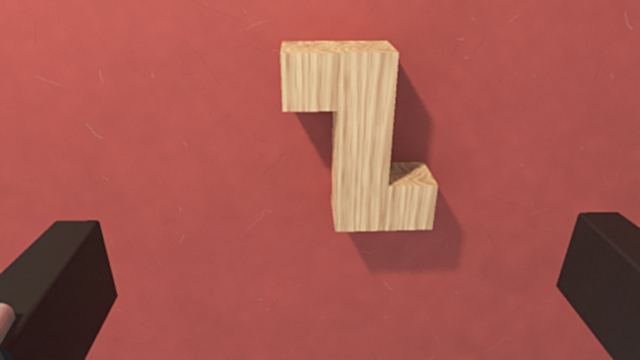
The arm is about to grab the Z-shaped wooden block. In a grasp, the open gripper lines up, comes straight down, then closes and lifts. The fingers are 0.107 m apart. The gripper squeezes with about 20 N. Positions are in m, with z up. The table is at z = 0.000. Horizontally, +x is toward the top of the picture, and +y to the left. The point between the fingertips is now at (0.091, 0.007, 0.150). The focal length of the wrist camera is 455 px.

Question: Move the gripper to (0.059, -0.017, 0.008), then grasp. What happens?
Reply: It's held firmly, and lifts cleanly.

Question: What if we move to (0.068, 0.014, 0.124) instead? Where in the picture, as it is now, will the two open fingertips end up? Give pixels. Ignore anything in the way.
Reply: (134, 271) and (484, 264)

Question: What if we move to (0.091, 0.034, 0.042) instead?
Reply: (137, 111) and (380, 110)
